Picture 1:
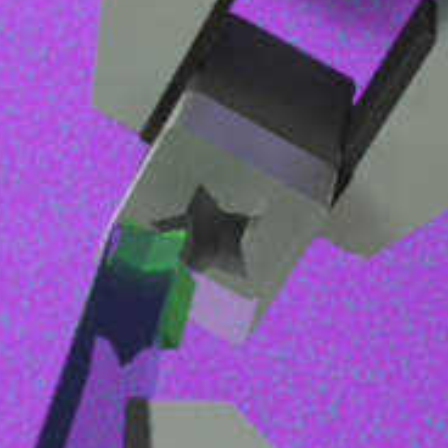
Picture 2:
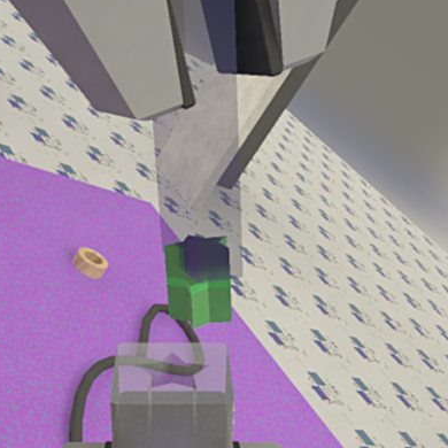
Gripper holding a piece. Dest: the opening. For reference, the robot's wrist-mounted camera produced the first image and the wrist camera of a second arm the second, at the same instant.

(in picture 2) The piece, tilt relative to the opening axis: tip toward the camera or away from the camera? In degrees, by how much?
toward, 4.3°

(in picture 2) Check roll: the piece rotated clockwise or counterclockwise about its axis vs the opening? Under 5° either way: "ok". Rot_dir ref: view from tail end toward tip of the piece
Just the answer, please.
counterclockwise

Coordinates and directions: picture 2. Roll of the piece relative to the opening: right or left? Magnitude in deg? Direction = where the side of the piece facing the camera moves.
right, 17.9°

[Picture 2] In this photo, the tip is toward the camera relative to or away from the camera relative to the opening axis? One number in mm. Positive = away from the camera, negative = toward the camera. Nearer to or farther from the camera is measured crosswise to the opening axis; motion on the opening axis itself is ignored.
0

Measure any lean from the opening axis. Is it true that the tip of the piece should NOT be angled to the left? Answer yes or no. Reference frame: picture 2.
no

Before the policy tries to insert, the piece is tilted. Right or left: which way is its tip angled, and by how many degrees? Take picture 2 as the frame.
Right, 3.9 degrees

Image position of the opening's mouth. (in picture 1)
(207, 237)

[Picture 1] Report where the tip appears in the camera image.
(150, 256)

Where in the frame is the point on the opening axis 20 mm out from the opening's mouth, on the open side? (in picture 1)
(171, 336)

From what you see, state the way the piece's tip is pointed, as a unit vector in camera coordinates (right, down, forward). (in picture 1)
[0.23, -0.50, 0.84]

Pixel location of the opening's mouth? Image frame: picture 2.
(172, 371)

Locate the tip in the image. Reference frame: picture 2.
(203, 316)

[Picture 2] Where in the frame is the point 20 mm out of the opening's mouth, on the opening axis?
(172, 249)

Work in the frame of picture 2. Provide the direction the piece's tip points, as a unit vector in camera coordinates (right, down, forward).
[0.07, 0.92, 0.39]

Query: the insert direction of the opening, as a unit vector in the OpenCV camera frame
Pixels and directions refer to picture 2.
[0.00, 0.89, 0.46]

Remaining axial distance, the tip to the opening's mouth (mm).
9 mm

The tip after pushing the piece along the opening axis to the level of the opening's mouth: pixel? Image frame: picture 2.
(202, 372)

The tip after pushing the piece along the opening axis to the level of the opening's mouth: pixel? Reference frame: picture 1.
(168, 213)
